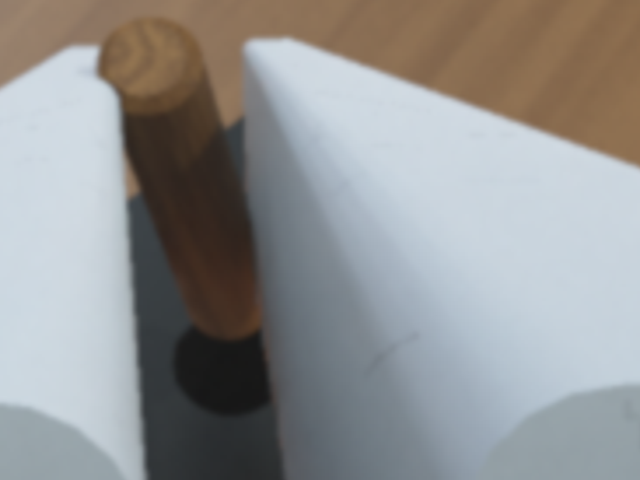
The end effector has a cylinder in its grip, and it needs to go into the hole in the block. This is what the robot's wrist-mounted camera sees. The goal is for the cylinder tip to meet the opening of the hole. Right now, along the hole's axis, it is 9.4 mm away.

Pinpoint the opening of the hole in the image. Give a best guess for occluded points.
(228, 364)
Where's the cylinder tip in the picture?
(230, 300)
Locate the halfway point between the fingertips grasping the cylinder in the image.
(183, 155)
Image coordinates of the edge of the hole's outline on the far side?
(229, 315)
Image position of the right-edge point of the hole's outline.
(282, 367)
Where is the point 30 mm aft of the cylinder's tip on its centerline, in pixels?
(158, 93)
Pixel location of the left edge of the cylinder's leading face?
(197, 300)
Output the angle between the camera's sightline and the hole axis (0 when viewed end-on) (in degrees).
28°
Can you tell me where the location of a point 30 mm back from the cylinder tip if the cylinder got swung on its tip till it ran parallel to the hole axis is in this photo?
(235, 25)
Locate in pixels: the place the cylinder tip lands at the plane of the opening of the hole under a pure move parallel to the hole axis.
(229, 370)
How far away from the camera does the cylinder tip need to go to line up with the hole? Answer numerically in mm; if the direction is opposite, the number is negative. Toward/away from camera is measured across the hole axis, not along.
0.5
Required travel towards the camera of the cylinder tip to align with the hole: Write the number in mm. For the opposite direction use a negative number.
-0.5
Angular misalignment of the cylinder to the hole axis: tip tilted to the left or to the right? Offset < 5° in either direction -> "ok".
right
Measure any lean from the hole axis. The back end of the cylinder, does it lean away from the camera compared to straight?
No
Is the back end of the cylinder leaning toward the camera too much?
Yes
